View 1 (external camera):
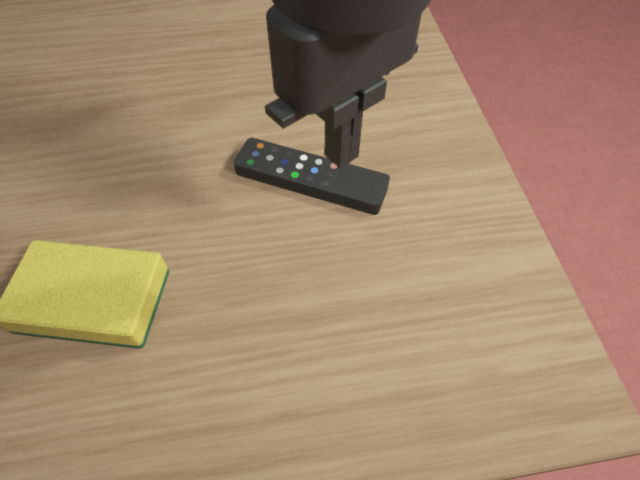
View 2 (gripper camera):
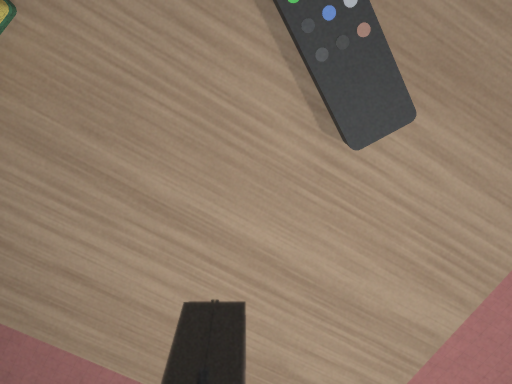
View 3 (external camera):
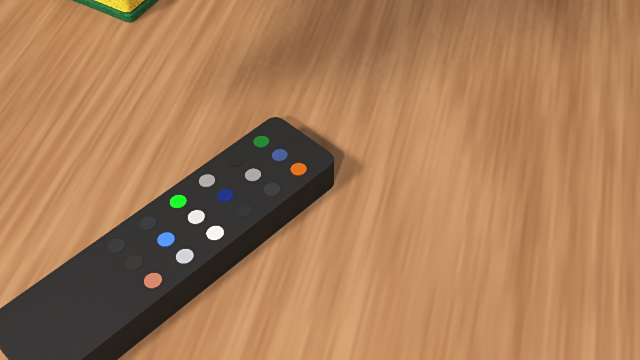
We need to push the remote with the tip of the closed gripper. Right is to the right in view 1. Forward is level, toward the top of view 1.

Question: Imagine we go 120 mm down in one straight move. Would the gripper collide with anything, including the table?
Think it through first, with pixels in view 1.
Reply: Path of the gripper's tip: (341, 156) to (336, 254)
Height above the table: 142 mm to 22 mm
Nothing is in the way.
Answer: No.
